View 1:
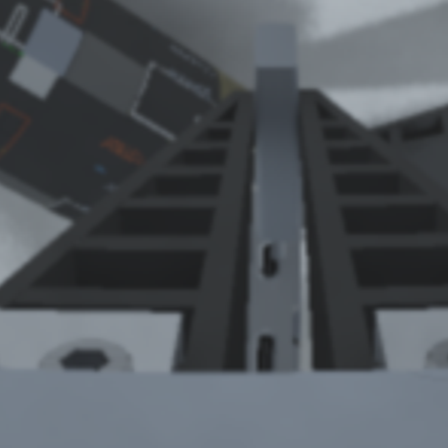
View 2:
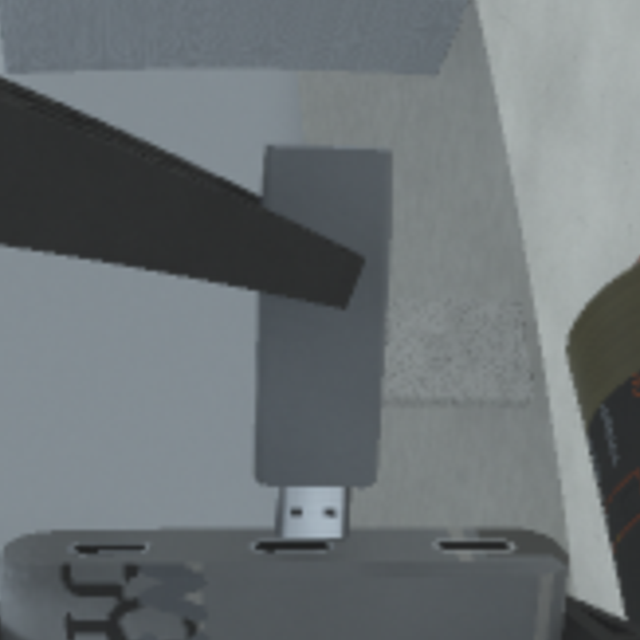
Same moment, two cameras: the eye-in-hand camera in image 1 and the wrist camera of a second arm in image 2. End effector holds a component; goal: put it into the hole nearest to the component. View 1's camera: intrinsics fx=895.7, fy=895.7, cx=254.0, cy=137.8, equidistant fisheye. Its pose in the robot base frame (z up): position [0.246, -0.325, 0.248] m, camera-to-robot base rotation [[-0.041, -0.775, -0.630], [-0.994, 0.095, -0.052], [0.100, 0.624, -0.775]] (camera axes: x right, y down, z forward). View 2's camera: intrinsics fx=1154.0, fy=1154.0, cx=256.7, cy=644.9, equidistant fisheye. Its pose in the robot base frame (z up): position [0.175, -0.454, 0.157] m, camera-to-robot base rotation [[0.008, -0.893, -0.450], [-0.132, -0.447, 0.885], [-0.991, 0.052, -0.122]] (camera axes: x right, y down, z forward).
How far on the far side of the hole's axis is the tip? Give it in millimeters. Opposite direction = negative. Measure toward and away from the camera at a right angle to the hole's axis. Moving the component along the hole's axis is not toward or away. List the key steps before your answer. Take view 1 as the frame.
View 1: tip at (278, 244), hole at (269, 260)
View 2: tip at (311, 536), hole at (291, 546)
Let g be the gap along the axis, d the offset away from view 1's camera, and s the offset to the right in view 1
s ≈ 1.7 mm
In view 1 it looks 2.8 mm out along the axis: 0.67 g + 0.75 d - 0.01 s = 2.8
In view 2 it looks 1.1 mm out along the axis: 0.93 g + 0.03 d - 0.37 s = 1.1
Solving: g = 1.8 mm, d = 2.2 mm
=> +2.2

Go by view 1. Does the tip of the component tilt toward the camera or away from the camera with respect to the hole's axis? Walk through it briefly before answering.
Tip at (278, 244)
30 mm back along its center line: (276, 112)
If it were straight, that would be at (274, 117)
The difference has a component of 4.5 px away from the camera
At about 3.93 px/mm, that's 4.5 / 3.93 = 1.1 mm
Its rear end leans asin(1.1 / 30) = 2° that way, so its tip points toward the camera
=> toward

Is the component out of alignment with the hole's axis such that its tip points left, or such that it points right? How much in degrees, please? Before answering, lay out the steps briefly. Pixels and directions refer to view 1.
Tip at (278, 244)
30 mm back along its center line: (276, 112)
If it were straight, that would be at (274, 117)
The difference has a component of 2.8 px right
At about 6.24 px/mm, that's 2.8 / 6.24 = 0.4 mm
Its rear end leans asin(0.4 / 30) = 1° that way, so its tip points left
=> 1° left
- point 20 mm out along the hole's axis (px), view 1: (266, 180)
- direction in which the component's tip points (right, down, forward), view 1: [0.02, 0.78, 0.62]
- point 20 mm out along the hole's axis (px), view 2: (291, 375)
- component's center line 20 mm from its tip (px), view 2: (319, 362)
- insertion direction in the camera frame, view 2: [0.02, 0.89, 0.45]
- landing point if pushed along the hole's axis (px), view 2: (311, 551)
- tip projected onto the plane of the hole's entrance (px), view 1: (278, 251)
